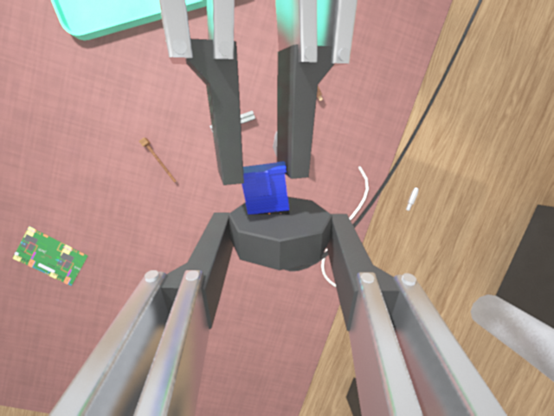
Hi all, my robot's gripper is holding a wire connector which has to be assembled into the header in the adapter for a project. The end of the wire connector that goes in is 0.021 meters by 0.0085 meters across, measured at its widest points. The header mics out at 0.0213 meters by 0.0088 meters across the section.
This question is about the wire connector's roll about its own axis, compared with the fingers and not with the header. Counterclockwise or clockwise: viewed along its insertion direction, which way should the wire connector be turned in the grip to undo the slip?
It should be turned counterclockwise in the grip.
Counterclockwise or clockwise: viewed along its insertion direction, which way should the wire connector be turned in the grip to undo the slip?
It should be turned counterclockwise in the grip.
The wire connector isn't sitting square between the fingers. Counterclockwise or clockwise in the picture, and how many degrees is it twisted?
Clockwise, 17.0°
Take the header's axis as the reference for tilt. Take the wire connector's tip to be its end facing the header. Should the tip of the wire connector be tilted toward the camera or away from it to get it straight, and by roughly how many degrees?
Toward the camera, 6.3°
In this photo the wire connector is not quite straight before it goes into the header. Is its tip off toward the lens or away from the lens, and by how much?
Away from the lens, 6.3°
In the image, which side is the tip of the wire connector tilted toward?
Right
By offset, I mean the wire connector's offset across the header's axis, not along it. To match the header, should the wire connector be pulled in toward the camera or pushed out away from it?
Pushed out
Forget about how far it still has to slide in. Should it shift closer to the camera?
No
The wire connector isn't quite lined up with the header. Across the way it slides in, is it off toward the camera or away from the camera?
toward
